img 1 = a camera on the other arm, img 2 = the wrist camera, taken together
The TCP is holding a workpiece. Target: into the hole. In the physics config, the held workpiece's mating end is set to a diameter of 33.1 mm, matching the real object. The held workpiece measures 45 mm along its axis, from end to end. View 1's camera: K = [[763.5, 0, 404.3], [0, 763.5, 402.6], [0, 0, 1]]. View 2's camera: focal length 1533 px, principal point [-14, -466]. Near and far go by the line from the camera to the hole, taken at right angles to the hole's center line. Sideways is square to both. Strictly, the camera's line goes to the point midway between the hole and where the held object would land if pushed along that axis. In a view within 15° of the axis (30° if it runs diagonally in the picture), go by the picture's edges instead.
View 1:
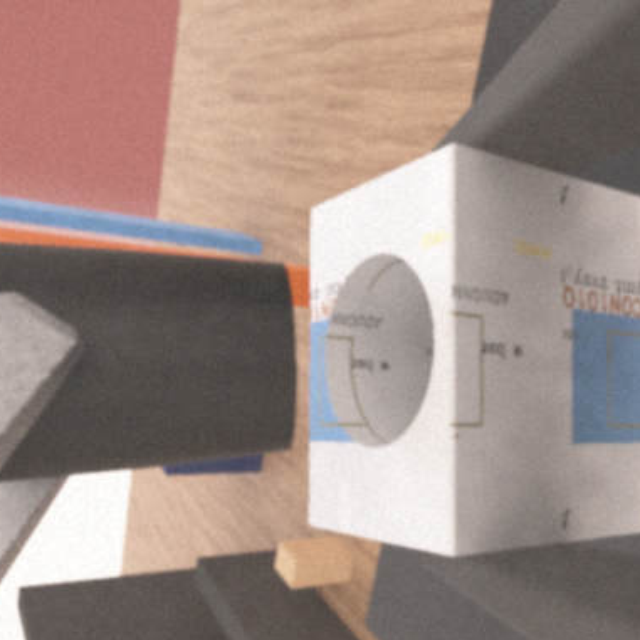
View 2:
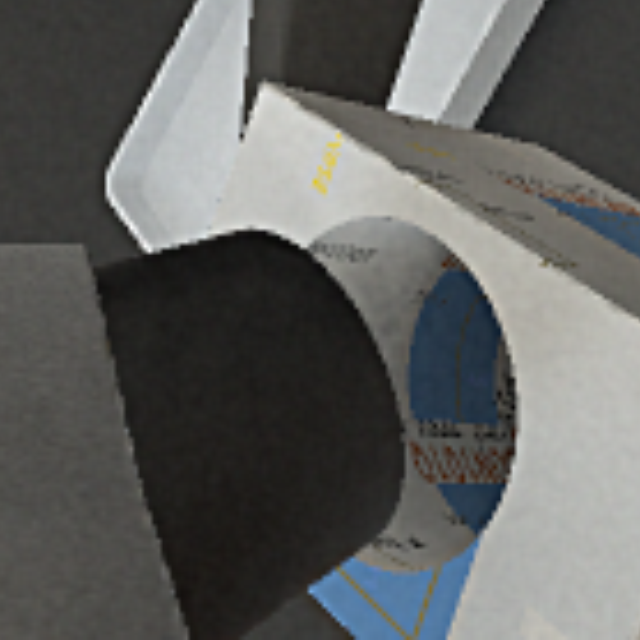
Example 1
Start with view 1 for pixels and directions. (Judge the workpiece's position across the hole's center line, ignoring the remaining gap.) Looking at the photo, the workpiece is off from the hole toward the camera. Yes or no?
Yes
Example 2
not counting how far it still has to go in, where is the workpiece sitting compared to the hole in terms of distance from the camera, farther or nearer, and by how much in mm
nearer, 0.8 mm
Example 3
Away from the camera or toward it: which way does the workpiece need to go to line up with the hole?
away
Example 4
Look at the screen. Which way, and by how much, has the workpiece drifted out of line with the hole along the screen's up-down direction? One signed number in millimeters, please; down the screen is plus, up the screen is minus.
+2.1 mm
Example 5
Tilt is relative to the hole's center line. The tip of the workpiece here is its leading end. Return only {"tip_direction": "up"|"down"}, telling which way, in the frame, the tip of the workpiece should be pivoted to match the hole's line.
{"tip_direction": "down"}
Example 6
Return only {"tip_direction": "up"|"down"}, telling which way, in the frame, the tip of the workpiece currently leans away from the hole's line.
{"tip_direction": "up"}
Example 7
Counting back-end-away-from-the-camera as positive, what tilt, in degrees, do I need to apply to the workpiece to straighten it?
-21 degrees
